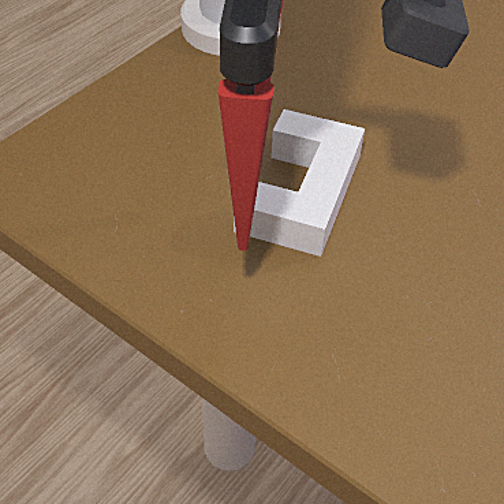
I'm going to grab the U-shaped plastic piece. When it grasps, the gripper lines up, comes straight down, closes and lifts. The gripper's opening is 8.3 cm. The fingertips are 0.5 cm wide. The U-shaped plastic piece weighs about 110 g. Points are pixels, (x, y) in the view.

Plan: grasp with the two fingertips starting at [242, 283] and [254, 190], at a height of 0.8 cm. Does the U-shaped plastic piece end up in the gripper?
Yes
